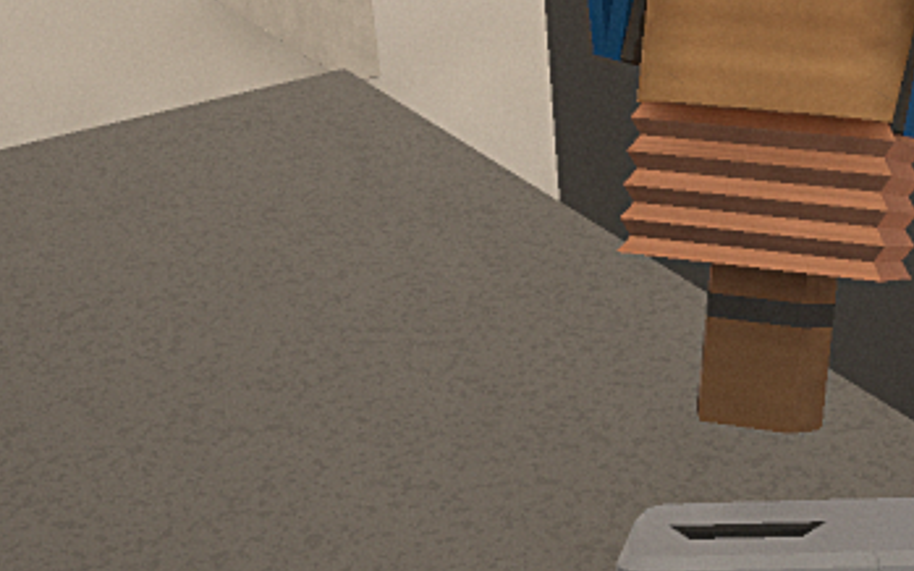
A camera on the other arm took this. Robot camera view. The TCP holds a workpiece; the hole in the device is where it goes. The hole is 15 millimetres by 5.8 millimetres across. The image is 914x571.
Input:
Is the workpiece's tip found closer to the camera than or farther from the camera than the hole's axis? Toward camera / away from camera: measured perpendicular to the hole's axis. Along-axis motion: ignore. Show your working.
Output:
Leading end at [751, 424], hole at [747, 530]
Gap along the axis ≈ 10.0 mm
Pushed straight in, it lands at [753, 517]
Its miss has a component of 13.4 px farther from the camera
Scale that way ≈ 1.97 px/mm
Offset = 13.4 / 1.97 = 6.8 mm
Answer: farther
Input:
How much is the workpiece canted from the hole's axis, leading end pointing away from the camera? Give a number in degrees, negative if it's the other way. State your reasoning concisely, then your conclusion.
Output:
If it were straight, the workpiece would be seen about 82° from end-on
It's seen about 82° from end-on
Its rear end leans 82 - 82 = 0°
Answer: 0
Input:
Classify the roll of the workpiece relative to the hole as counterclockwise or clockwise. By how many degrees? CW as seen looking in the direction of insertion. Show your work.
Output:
Across its leading end, its midline runs from [692, 416] to [811, 433]
Matched to the hole, that would run from [689, 418] to [813, 431]
So it's rolled about 15° clockwise
Answer: 15° clockwise
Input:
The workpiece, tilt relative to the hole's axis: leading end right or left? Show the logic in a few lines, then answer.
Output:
Leading end at [751, 424]
30 mm back along its center line: [779, 148]
If it were straight, that would be at [743, 147]
The difference has a component of 36.0 px right
At about 9.26 px/mm, that's 36.0 / 9.26 = 3.9 mm
Its rear end leans asin(3.9 / 30) = 7° that way, so its leading end points left
Answer: left
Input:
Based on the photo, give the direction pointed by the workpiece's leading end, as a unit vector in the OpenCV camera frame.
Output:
[-0.10, 0.99, 0.00]
